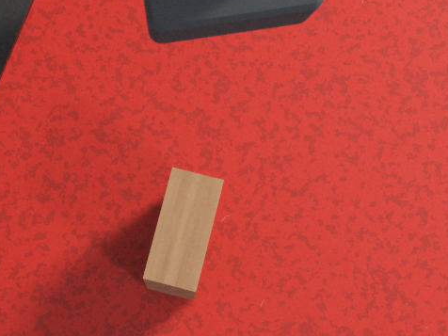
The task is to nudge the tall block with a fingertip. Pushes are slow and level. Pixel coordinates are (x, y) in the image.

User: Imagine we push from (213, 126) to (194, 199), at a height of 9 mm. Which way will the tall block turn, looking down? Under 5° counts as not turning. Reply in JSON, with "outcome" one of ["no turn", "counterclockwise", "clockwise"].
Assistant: {"outcome": "no turn"}
